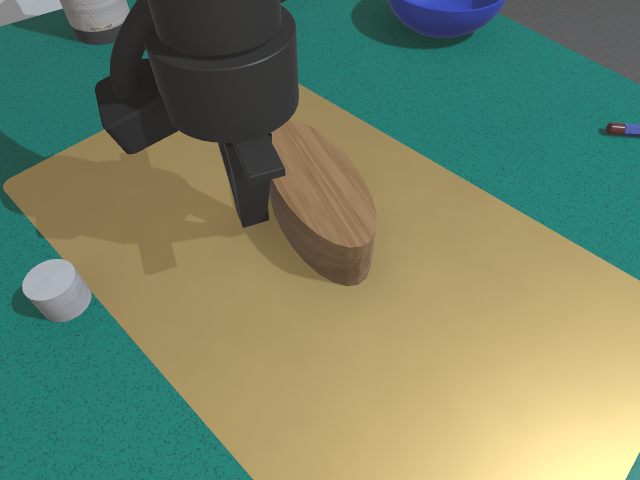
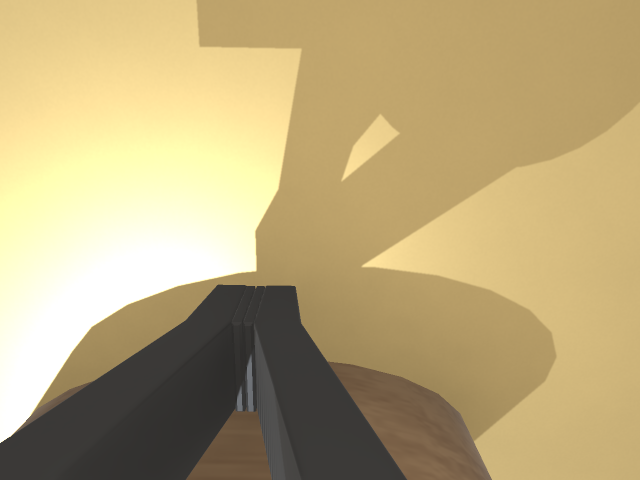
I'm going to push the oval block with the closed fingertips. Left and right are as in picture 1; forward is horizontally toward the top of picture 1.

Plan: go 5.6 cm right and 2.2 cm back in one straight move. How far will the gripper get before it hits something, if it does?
About 1.2 cm
